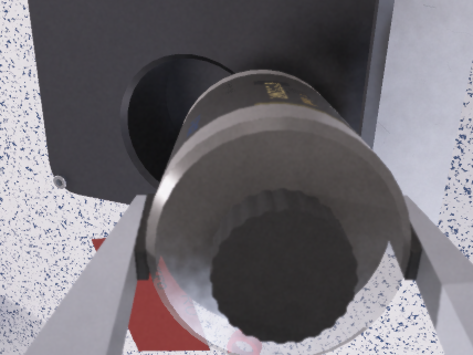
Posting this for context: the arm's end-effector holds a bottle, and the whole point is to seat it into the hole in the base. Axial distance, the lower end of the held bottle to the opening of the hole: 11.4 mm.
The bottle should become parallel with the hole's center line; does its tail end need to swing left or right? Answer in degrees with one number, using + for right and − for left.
-19

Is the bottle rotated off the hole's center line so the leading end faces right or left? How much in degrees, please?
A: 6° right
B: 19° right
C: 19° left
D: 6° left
C

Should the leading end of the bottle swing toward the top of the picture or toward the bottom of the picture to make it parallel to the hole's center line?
Up

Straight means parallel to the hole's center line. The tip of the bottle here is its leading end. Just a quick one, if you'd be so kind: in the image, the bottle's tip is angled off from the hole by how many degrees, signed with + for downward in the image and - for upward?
+10°
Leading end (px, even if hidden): (259,151)
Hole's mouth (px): (192,135)
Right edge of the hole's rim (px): (264,144)
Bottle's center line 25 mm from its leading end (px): (263,172)
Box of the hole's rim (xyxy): [125, 60, 264, 202]
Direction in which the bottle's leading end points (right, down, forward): [0.00, -0.32, 0.95]
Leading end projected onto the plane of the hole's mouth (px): (269,138)
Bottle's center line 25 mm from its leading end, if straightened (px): (234,183)
